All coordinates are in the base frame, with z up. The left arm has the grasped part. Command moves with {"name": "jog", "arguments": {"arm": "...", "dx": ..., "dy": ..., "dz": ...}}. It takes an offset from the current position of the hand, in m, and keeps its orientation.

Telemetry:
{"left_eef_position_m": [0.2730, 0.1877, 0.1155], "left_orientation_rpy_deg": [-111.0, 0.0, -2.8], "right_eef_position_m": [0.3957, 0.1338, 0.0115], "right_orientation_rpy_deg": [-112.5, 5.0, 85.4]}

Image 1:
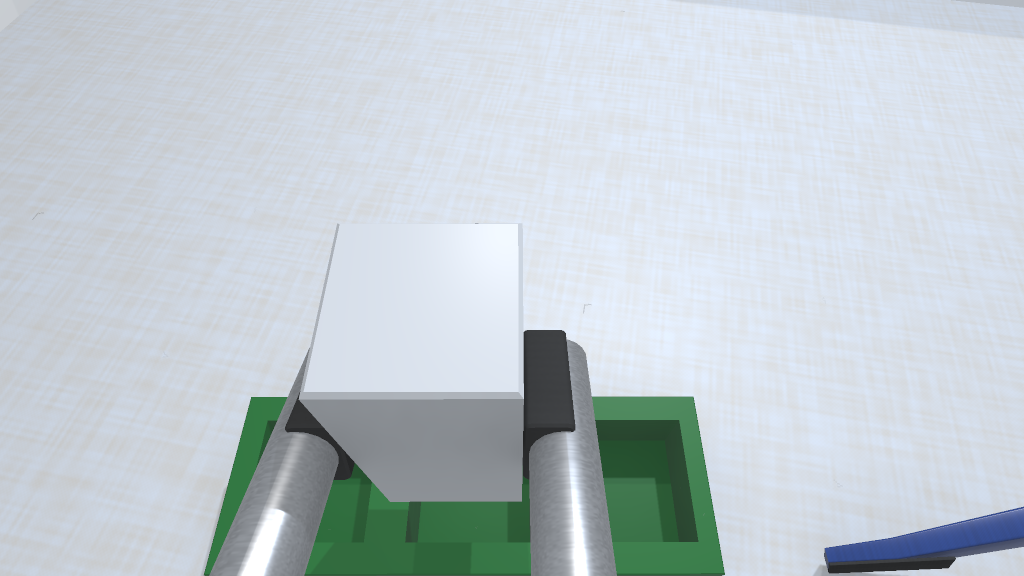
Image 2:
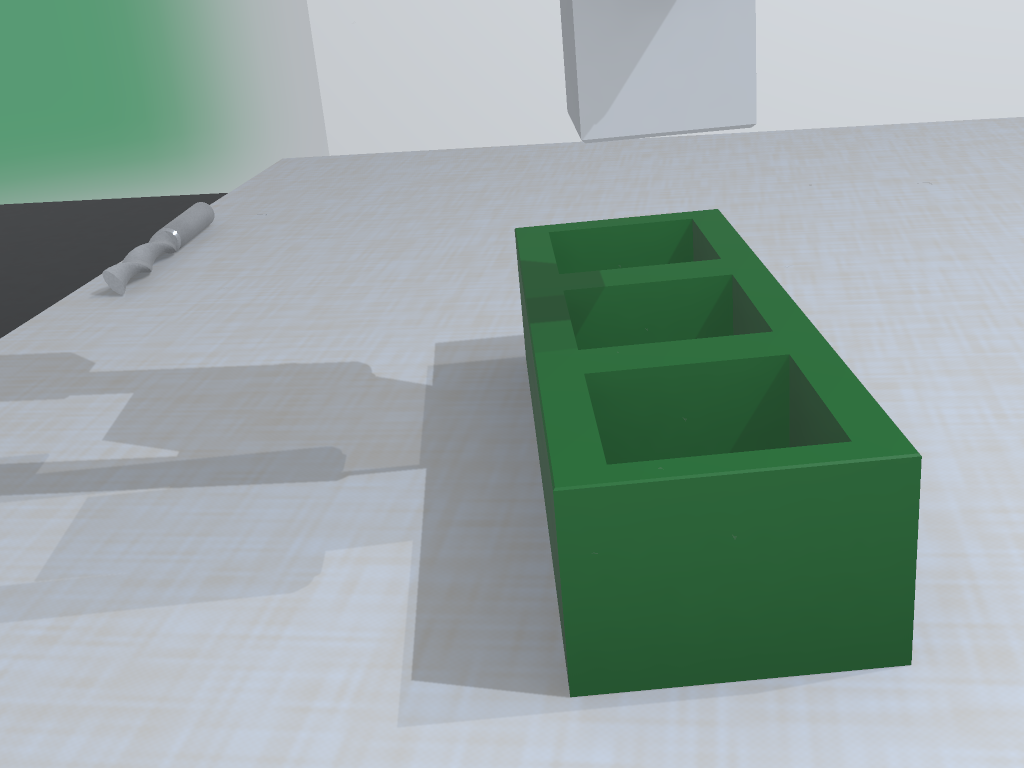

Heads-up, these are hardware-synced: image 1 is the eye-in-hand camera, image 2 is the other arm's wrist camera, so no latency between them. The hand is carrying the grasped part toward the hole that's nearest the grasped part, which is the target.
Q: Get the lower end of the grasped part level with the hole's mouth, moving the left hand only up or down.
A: {"name": "jog", "arguments": {"arm": "left", "dx": 0.0000, "dy": 0.0000, "dz": -0.0407}}

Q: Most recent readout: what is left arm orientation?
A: [-111.0, 0.0, -2.8]
